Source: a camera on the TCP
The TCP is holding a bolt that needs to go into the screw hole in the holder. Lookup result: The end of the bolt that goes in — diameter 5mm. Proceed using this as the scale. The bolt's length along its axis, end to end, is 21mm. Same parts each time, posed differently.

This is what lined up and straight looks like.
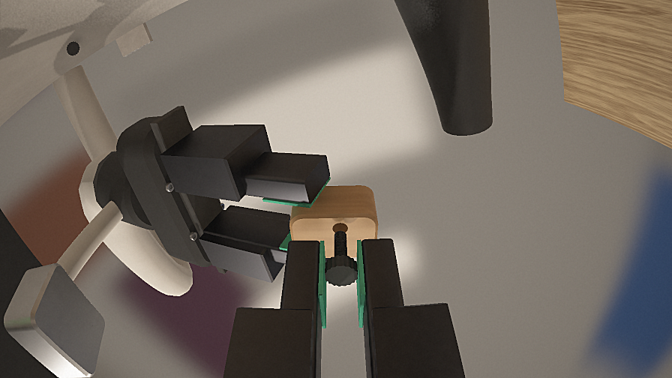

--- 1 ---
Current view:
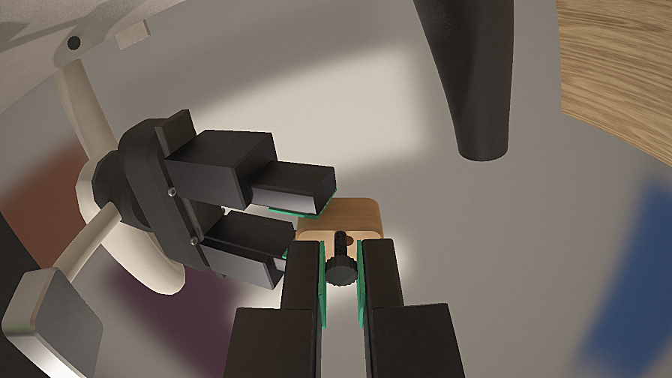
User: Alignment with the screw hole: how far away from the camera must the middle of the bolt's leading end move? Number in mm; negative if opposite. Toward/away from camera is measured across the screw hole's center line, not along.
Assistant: 4
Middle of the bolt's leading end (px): [340, 234]
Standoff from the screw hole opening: 1 mm

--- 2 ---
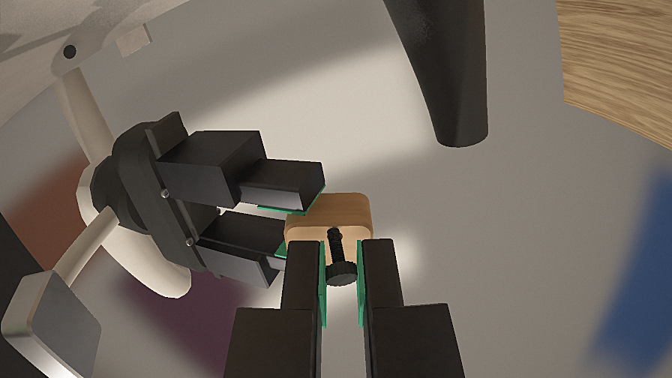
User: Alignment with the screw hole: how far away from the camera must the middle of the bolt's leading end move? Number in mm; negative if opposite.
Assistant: 5
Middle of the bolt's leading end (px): [333, 230]
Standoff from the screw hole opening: 2 mm
